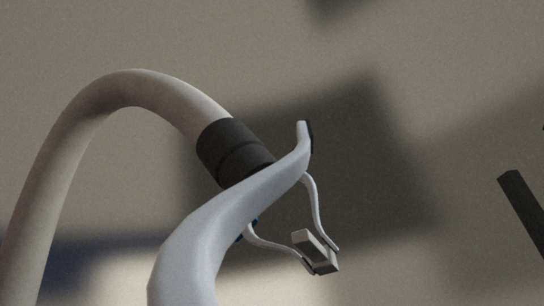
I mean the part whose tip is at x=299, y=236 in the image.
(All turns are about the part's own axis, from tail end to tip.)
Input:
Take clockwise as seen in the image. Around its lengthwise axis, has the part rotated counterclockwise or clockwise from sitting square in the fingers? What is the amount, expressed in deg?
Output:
28° clockwise
